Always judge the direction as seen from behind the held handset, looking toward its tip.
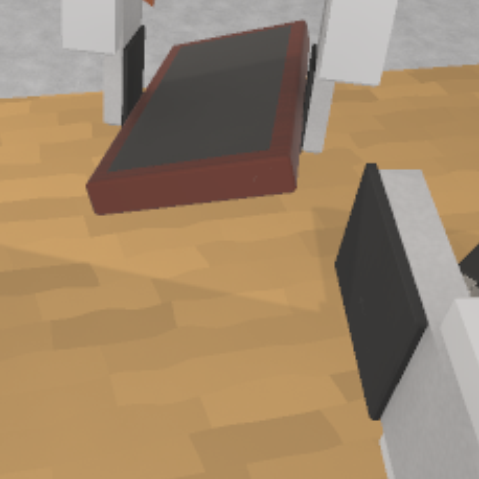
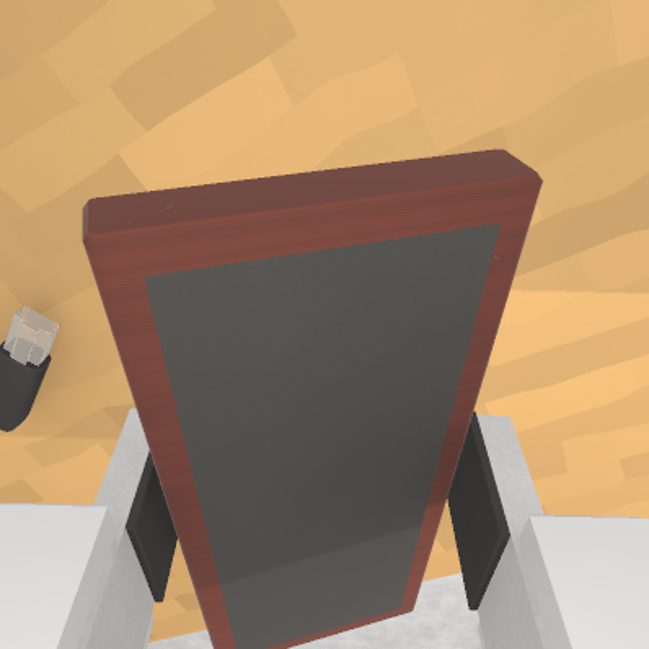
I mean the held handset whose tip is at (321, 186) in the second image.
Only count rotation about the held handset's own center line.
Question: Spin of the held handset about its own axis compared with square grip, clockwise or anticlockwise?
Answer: clockwise
